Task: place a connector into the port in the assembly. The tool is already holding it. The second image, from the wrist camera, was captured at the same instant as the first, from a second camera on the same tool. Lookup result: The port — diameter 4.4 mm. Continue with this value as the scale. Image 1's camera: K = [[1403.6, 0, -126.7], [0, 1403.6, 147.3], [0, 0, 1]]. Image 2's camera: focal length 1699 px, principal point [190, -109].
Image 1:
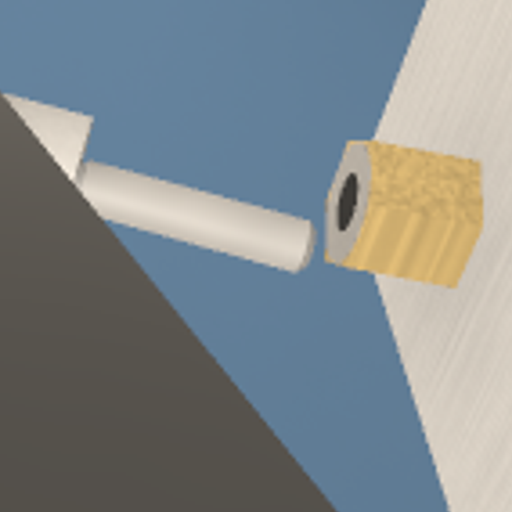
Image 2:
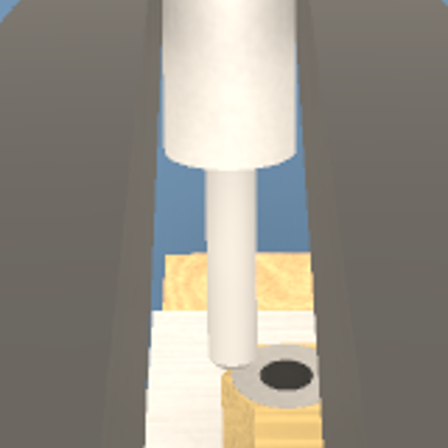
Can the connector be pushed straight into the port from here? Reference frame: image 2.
Not yet. Tilt the connector's back end 9° to the near side, pivoting on its tip. Shift the connector 4.3 mm right. Then push it straight in.

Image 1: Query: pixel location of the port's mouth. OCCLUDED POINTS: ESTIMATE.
[347, 202]

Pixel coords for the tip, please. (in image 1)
[310, 249]

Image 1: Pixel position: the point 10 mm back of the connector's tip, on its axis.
[178, 212]

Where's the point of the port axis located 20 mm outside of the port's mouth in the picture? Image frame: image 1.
[77, 149]

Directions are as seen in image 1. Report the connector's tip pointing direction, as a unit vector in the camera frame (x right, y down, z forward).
[0.95, 0.27, -0.17]

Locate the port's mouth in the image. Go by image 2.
[286, 375]

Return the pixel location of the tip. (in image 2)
[232, 362]

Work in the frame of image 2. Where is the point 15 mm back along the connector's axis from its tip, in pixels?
[230, 185]

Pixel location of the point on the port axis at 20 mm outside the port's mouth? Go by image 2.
[286, 154]

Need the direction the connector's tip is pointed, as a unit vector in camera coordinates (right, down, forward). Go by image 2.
[0.02, 0.99, 0.16]

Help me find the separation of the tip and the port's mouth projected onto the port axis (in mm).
1.4

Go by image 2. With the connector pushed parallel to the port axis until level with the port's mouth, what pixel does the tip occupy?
[233, 377]

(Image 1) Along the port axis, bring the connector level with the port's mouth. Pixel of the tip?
[329, 252]
